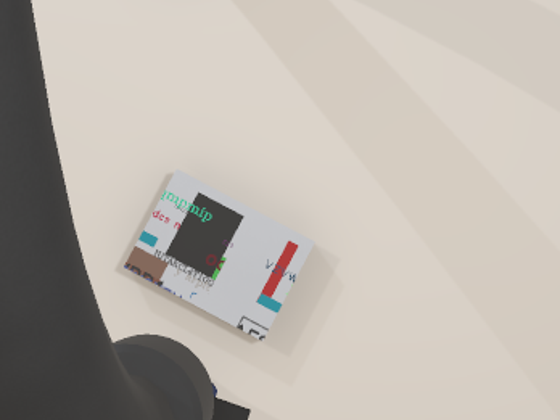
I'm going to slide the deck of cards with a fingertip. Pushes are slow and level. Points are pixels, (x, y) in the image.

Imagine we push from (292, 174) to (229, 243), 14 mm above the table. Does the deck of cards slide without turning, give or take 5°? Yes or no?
Yes
